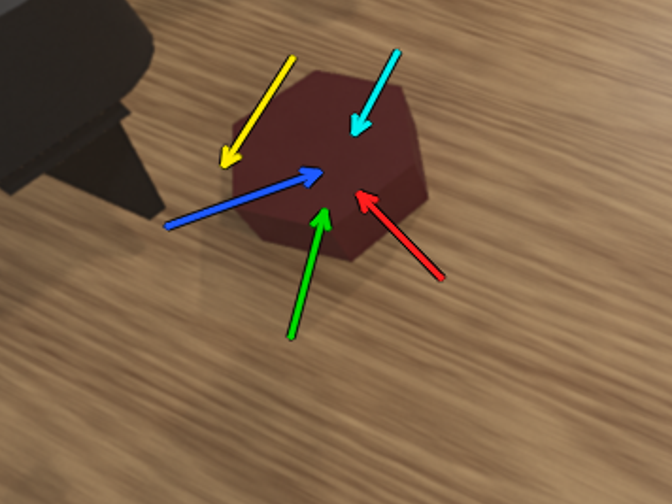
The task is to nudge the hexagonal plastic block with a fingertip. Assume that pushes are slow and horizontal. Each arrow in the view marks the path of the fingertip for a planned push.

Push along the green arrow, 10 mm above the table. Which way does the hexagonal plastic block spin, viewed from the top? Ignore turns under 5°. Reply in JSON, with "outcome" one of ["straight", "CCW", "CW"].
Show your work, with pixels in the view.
The push goes from (290, 336) to (324, 211).
In the view, it goes mostly up.
The center of mass is at (333, 162). Projected to the push's height, it's at (336, 167).
The push's line passes through the center of mass.
Pushing up, through the center of mass, slides it with almost no turn.
Answer: {"outcome": "straight"}
